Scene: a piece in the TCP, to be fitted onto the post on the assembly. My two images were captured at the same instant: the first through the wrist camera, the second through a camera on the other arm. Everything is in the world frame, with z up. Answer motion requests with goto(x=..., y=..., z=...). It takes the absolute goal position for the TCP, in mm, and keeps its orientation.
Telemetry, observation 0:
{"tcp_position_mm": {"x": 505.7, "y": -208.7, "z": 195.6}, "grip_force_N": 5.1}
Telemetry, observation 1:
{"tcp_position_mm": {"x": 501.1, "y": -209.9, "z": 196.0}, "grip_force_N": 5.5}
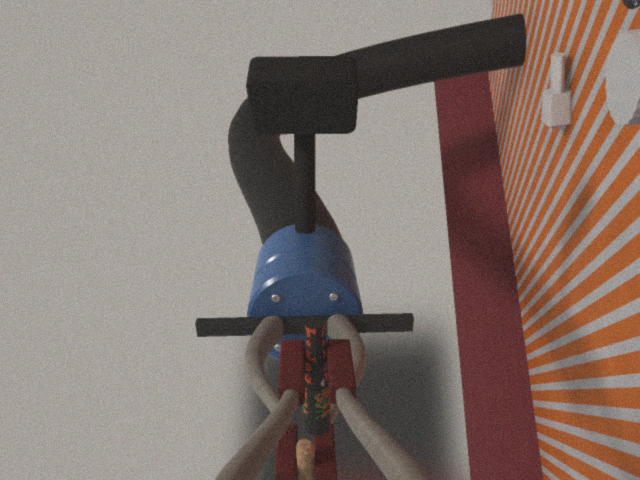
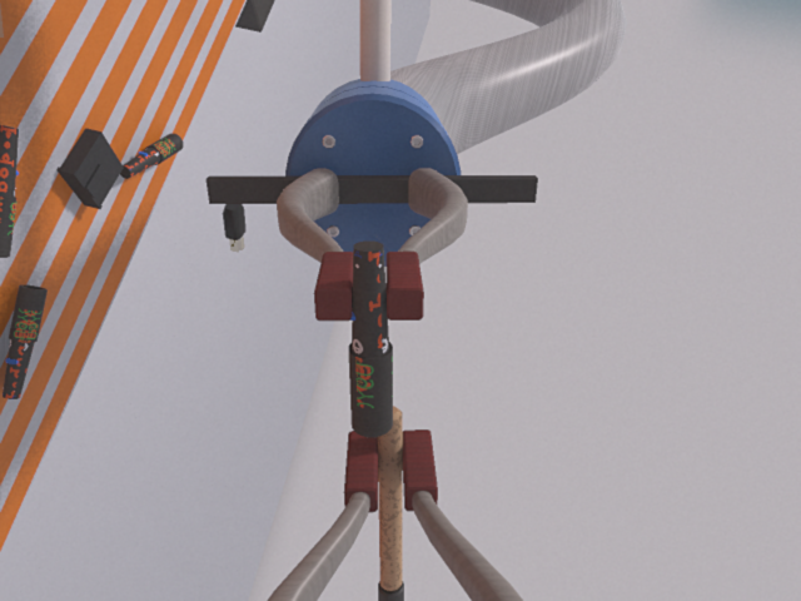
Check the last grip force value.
5.5 N
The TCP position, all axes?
{"x": 501.1, "y": -209.9, "z": 196.0}
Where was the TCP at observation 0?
{"x": 505.7, "y": -208.7, "z": 195.6}
